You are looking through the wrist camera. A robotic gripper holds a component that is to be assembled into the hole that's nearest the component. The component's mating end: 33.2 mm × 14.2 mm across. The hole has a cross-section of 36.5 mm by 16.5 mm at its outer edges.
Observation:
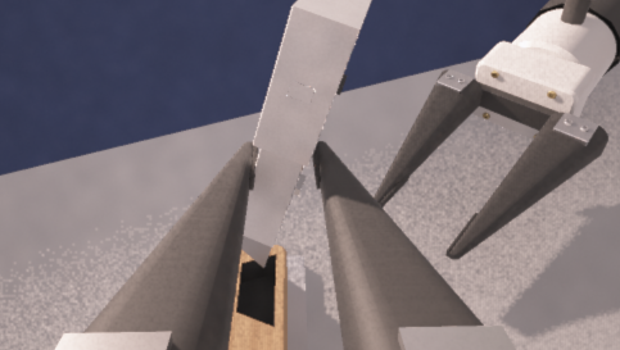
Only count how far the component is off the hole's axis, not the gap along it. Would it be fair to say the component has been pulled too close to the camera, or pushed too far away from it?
pushed
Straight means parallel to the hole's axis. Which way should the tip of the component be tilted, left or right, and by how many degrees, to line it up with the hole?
Right, 11 degrees
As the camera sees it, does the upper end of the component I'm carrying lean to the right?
Yes
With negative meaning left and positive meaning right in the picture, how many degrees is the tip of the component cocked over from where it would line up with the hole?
-11°
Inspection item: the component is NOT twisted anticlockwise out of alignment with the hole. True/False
True
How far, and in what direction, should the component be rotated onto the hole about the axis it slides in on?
16 degrees counterclockwise
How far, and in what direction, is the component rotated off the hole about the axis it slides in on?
16 degrees clockwise
